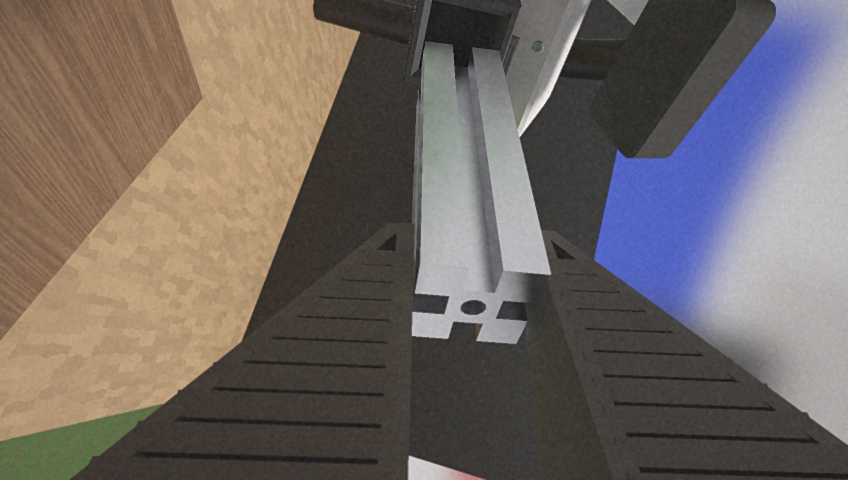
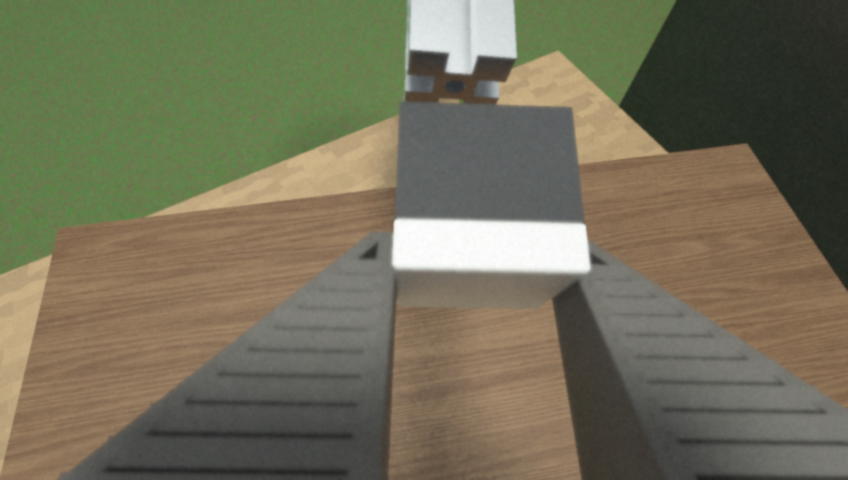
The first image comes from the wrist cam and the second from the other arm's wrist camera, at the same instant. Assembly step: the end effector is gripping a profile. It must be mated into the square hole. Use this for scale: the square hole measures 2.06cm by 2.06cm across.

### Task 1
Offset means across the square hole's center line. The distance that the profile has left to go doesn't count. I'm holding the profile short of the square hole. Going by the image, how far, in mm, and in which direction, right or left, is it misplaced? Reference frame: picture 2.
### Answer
4 mm, left
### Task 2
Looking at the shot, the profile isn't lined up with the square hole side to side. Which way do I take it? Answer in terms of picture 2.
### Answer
Right
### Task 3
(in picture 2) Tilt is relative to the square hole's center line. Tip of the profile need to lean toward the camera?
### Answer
Yes
